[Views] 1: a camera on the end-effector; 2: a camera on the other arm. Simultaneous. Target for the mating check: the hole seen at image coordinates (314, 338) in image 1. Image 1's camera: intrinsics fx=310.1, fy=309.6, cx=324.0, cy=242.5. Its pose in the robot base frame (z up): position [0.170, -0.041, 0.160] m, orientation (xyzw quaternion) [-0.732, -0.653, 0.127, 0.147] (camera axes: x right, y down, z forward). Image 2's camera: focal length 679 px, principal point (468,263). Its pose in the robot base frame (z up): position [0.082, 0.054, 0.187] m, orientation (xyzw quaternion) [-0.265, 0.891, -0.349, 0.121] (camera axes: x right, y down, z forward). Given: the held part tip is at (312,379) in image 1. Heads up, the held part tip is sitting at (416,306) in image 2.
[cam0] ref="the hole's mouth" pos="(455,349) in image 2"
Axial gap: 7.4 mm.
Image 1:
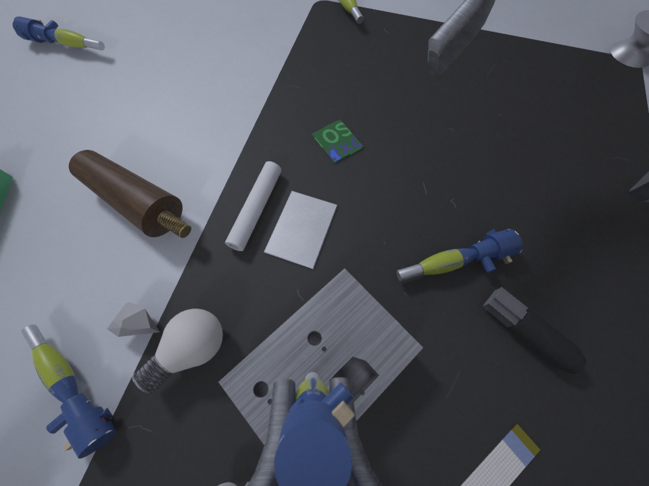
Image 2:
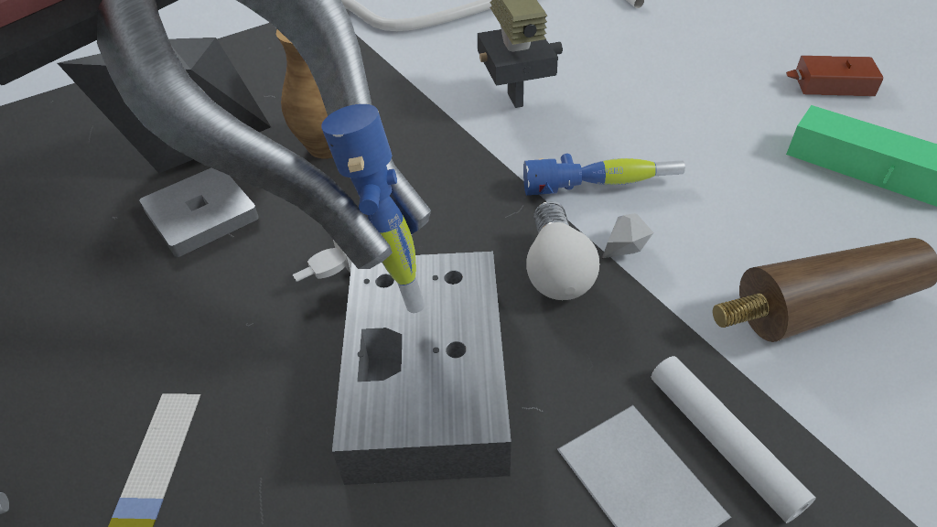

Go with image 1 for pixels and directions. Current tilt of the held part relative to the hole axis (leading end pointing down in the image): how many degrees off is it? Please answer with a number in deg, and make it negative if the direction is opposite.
-11
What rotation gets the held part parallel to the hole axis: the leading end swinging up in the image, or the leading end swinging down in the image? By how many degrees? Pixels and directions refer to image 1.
11 degrees down
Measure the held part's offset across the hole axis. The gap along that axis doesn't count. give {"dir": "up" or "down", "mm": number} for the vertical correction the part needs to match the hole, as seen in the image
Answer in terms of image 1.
{"dir": "up", "mm": 16}
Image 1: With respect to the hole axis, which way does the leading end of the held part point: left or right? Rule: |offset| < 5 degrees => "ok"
ok
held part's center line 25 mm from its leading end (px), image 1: (312,398)
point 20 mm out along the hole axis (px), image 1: (313,333)
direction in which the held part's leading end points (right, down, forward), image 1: [-0.04, 0.20, 0.98]
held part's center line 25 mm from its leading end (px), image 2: (394,244)
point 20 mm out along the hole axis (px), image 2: (452,307)
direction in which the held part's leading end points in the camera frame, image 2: [0.20, 0.74, 0.64]
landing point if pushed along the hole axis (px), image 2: (418,321)
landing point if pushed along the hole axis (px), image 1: (312,379)
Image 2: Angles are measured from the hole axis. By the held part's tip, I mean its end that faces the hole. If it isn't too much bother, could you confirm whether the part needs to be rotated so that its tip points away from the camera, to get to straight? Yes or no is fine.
Yes
